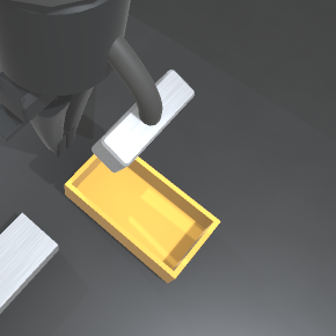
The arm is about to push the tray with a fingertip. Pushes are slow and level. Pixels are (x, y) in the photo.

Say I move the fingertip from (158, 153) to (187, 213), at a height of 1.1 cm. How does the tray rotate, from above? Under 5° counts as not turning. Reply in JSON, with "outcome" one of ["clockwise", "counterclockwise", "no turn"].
{"outcome": "clockwise"}
